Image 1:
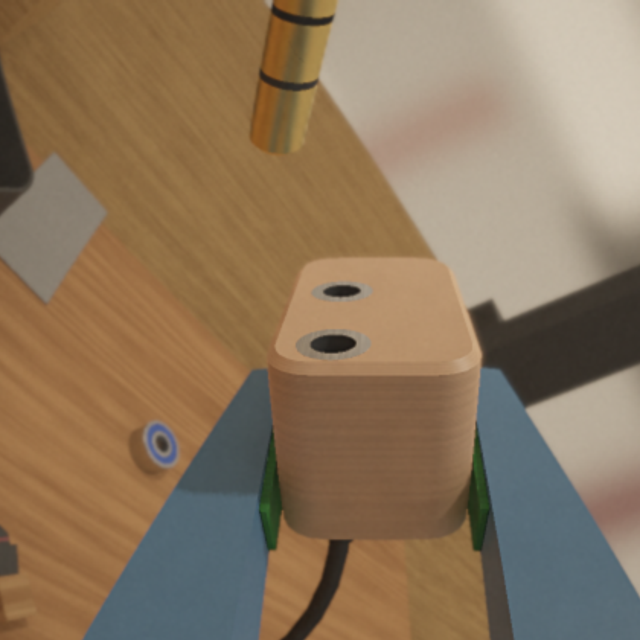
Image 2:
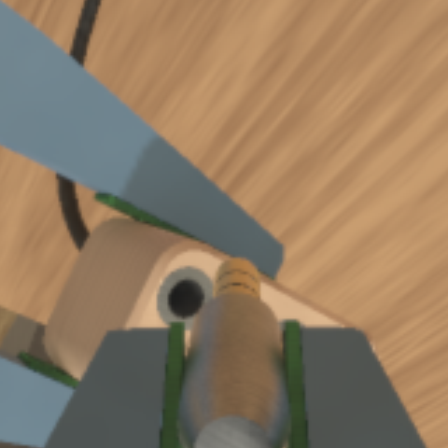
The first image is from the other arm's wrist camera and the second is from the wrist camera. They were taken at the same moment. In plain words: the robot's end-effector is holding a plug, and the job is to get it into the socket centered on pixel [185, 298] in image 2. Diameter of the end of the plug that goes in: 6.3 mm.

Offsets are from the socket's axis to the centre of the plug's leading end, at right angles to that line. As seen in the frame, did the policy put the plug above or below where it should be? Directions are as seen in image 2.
Above

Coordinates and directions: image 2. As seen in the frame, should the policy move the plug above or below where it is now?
Below

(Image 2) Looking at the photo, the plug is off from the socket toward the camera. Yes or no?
Yes

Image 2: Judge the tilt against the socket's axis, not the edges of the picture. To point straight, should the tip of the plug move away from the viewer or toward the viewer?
toward

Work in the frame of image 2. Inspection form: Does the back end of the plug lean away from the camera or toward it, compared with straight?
The back end leans 27° toward the camera.

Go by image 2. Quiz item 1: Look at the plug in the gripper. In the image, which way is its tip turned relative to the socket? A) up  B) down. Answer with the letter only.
A

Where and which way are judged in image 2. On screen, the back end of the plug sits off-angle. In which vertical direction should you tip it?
Up
